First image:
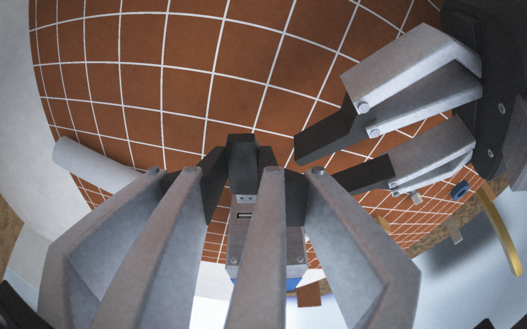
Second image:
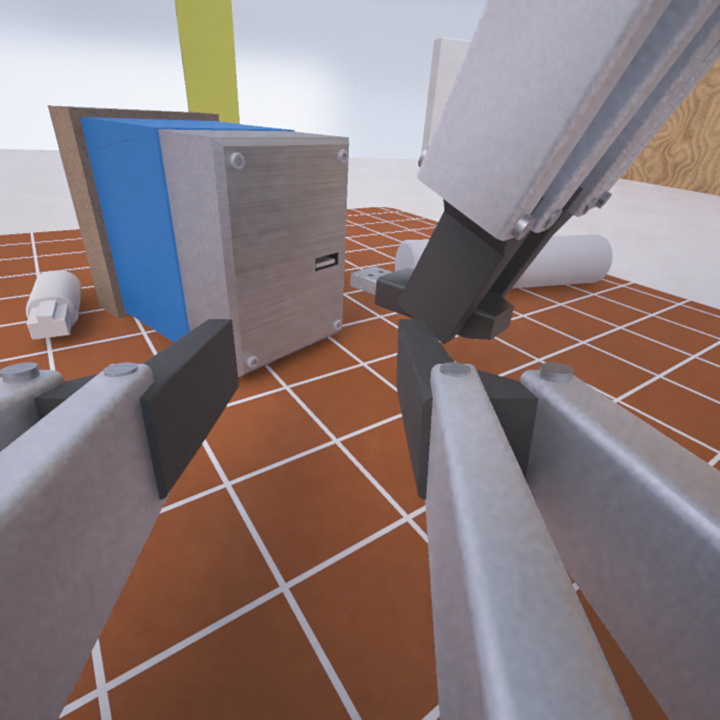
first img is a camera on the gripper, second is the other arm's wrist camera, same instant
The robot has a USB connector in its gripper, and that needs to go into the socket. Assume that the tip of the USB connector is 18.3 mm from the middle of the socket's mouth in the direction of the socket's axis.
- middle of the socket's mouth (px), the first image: [245, 215]
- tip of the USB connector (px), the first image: [246, 200]
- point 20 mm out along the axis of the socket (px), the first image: [243, 199]
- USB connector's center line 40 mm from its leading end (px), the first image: [242, 153]
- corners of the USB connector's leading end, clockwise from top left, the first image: [237, 198], [256, 198], [256, 203], [237, 203]
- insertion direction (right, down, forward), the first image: [0.00, 0.72, 0.69]
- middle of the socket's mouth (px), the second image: [326, 261]
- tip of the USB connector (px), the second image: [361, 275]
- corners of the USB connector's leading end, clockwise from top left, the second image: [350, 272], [373, 265], [372, 278], [349, 286]
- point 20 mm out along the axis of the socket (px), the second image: [370, 275]
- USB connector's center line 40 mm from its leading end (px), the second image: [470, 311]
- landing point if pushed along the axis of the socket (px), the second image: [322, 262]
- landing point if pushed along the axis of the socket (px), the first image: [248, 215]
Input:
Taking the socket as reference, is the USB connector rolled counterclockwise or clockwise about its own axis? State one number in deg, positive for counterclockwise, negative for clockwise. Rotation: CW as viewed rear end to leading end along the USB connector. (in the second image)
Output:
-1
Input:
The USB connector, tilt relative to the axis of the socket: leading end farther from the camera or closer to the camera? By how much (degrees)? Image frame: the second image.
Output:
0°
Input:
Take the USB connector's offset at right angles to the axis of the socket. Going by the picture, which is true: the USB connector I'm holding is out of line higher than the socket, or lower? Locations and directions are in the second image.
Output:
lower
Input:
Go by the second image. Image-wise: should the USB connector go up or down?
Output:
Up
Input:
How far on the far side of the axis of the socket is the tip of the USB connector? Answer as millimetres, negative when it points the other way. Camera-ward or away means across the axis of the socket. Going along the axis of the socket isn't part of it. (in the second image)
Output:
-2.1
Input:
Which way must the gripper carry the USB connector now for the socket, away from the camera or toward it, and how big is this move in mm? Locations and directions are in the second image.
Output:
Away from the camera, 2.1 mm.
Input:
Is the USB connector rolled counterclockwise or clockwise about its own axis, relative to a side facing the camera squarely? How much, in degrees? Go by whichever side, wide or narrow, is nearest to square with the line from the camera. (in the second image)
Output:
counterclockwise, 23°
